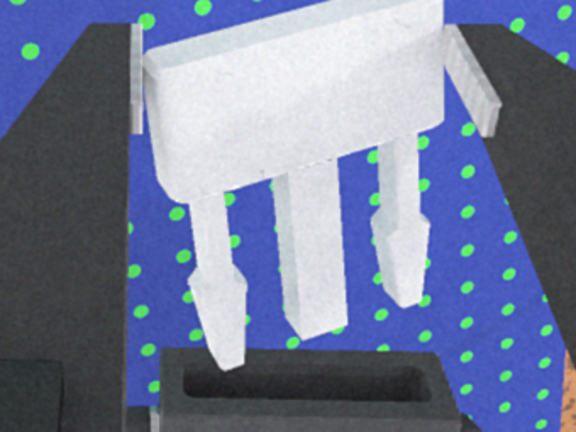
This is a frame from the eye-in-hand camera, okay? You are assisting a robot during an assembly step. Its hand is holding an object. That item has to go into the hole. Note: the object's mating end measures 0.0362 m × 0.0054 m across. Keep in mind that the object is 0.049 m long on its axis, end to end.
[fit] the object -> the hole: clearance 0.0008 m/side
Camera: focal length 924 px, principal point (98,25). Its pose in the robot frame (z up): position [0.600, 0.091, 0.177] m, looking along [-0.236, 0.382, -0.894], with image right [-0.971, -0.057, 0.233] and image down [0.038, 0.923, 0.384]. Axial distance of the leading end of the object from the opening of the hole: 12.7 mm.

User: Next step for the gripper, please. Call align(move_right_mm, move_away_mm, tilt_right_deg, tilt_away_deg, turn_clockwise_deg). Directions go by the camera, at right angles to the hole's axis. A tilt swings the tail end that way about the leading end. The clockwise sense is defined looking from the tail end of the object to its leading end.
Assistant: align(-0.7, 0.3, 9, -1, 19)
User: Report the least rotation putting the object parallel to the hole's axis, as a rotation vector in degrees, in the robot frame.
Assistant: [-5, -1, -7]
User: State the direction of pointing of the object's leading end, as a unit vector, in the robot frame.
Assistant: [-0.21, 0.98, 0.03]
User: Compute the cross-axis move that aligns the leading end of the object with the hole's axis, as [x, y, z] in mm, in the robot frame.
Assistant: [0.4, 0.0, -0.6]
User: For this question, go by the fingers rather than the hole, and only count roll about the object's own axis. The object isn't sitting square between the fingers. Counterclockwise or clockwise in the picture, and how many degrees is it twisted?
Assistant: Counterclockwise, 19°
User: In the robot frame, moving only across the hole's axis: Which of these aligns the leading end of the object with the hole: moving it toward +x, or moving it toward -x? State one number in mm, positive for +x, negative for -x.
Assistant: 0.4
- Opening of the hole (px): (304,381)
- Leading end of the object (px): (316,323)
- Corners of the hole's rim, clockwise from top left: (181,361), (421,366), (434,402), (183,397)
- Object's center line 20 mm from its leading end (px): (307,212)
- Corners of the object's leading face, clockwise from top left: (207,346), (402,279), (423,300), (222,371)
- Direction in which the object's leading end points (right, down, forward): [0.15, 0.91, 0.39]
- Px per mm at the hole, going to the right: 6.7
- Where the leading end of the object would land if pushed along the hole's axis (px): (308,384)
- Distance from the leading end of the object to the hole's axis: 0.7 mm
